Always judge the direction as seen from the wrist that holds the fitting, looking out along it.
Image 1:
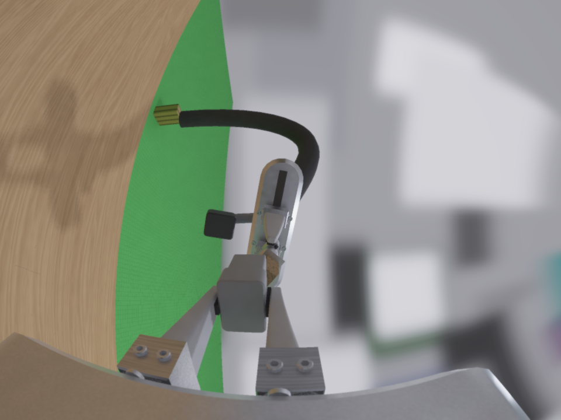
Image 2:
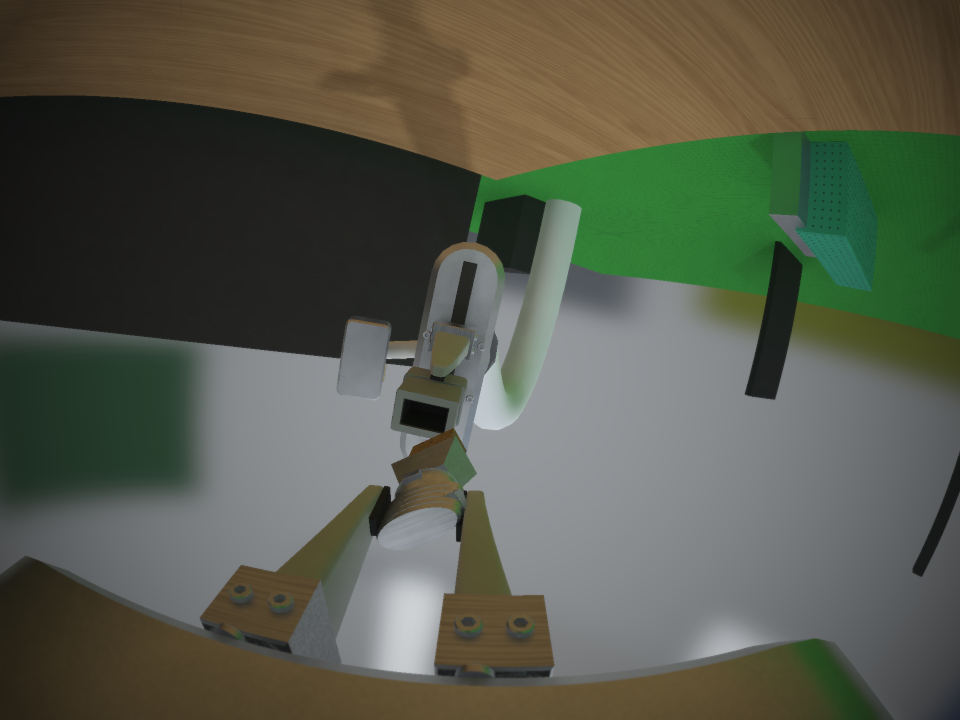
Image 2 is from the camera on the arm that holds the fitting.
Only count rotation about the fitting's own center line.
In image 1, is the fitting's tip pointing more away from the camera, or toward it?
toward

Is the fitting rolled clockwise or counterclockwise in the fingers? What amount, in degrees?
counterclockwise, 28 deg
